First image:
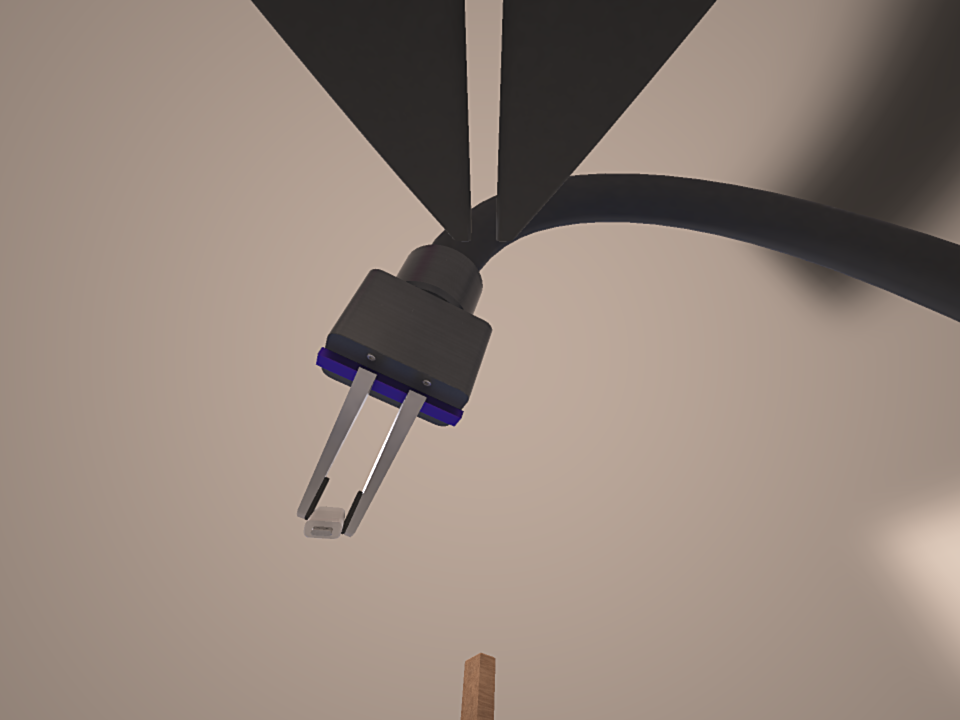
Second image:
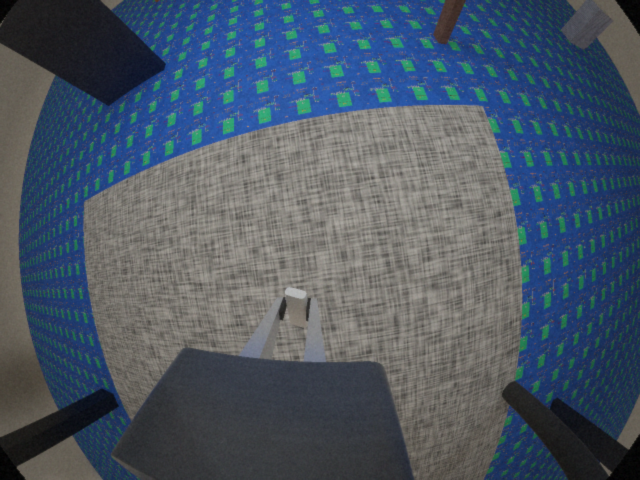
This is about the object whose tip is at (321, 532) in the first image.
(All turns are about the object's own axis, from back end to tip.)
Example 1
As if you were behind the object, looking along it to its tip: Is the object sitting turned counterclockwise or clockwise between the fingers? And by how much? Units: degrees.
Clockwise, 17°

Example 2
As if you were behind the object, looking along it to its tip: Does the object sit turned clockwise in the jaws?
Yes

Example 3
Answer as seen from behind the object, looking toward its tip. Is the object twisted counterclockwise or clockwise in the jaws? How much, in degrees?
Clockwise, 17°

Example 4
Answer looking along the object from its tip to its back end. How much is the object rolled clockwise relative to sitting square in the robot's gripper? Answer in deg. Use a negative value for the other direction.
-17
